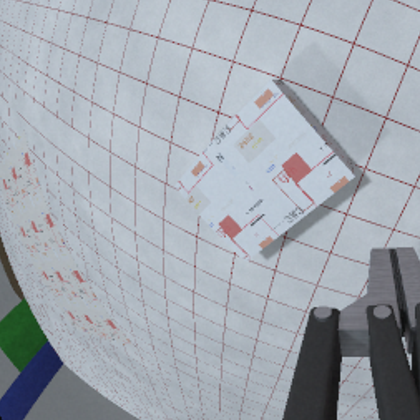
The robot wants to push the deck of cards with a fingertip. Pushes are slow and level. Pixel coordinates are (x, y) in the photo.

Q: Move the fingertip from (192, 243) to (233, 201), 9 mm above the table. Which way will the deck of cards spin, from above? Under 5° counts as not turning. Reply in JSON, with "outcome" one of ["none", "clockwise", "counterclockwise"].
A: {"outcome": "none"}
